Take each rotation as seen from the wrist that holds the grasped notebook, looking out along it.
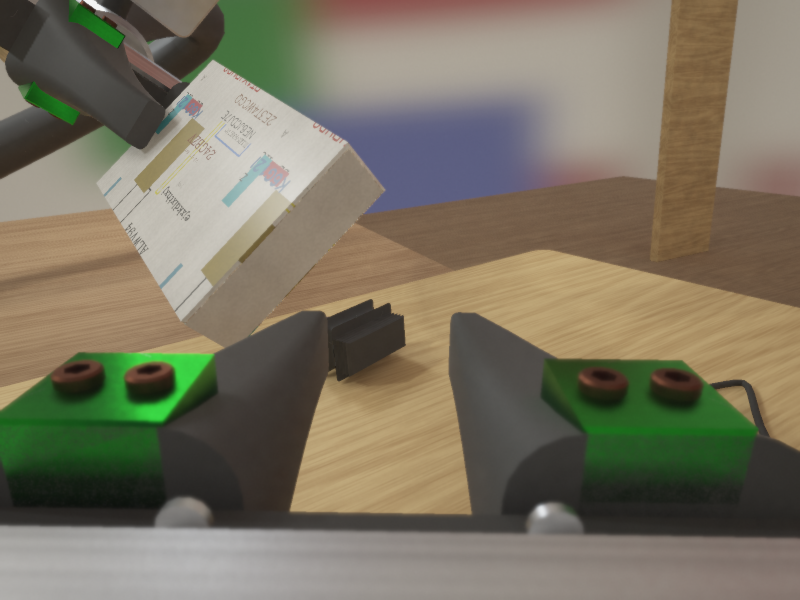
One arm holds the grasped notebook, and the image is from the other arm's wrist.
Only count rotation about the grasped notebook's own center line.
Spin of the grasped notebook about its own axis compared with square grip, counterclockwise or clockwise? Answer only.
Counterclockwise

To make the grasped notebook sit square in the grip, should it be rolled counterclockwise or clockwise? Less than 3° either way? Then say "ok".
Clockwise
